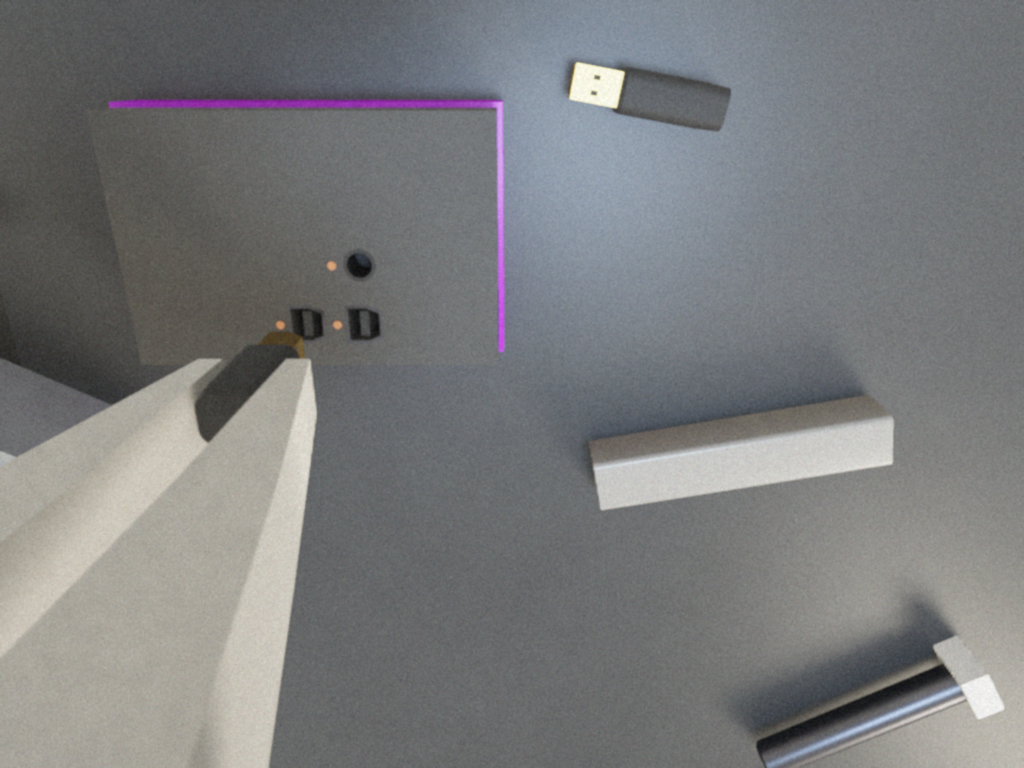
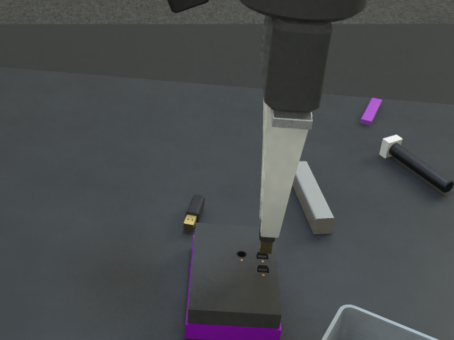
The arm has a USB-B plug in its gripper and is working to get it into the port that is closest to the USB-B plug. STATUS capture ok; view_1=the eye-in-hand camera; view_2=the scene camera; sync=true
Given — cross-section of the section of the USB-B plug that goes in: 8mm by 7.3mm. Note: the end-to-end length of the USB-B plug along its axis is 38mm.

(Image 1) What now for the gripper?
It's lined up and straight, so slide it straight in.
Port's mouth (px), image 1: (307, 324)
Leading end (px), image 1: (287, 347)
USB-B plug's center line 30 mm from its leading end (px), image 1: (243, 402)
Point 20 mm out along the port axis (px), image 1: (284, 352)
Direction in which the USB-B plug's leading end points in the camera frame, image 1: [0.00, -0.40, 0.91]
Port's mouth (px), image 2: (263, 268)
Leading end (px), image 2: (265, 250)
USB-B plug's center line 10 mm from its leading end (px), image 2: (266, 239)
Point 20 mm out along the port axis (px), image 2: (265, 247)
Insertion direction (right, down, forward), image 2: [-0.07, 0.83, 0.55]
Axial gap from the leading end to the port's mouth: 17 mm
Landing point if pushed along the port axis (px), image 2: (262, 268)
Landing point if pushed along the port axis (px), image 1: (307, 324)
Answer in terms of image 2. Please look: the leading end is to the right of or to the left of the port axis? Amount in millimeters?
0 mm
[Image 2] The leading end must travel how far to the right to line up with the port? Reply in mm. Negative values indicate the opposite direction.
0
